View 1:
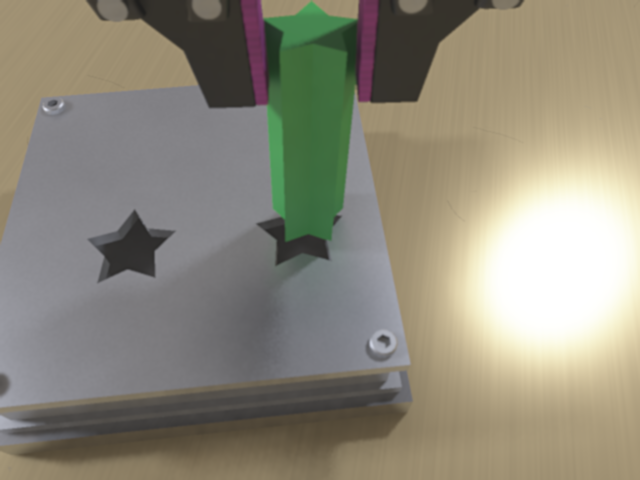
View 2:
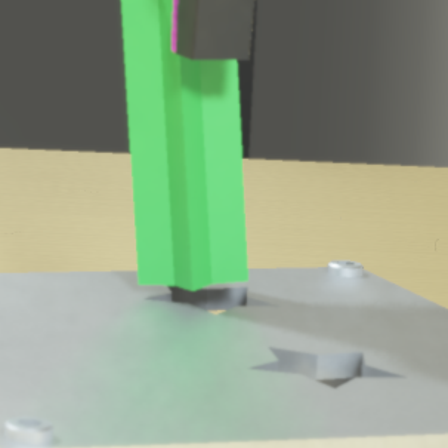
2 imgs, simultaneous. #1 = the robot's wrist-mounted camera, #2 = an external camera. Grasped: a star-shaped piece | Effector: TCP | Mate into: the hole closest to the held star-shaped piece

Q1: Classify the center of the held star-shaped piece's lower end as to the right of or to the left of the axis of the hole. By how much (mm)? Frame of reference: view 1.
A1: right, 2.4 mm
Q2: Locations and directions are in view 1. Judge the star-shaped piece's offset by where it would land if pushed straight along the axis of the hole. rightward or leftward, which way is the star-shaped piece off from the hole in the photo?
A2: rightward
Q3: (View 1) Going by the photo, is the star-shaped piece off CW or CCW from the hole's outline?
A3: It's off 4° CW.
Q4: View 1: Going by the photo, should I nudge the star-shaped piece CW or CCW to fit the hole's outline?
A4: Nudge it 4° CCW.
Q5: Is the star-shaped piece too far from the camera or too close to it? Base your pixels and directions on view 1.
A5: Too far from the camera, by 2.5 mm.
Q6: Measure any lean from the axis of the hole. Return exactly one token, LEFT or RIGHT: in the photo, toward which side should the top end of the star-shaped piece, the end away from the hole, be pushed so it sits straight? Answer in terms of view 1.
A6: LEFT
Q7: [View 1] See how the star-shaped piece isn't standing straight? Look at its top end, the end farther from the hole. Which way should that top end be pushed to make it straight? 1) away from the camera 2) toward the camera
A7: 2
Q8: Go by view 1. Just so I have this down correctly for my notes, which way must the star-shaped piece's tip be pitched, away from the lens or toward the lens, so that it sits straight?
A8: Away
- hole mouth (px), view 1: (300, 231)
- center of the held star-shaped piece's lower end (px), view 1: (308, 217)
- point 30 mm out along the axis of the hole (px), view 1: (294, 157)
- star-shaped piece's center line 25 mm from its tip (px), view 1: (309, 148)
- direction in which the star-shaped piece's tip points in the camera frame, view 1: [-0.03, 0.63, 0.78]
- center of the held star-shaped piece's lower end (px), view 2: (193, 279)
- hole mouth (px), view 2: (210, 297)
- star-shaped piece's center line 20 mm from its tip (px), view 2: (187, 169)
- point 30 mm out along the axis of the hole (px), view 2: (219, 131)
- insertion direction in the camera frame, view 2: [-0.03, 0.99, 0.12]
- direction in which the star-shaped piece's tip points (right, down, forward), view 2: [0.07, 0.99, 0.09]
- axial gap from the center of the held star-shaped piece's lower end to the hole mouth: 2.8 mm
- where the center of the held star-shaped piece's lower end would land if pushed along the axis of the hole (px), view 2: (192, 294)
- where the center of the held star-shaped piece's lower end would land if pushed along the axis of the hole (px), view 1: (308, 223)
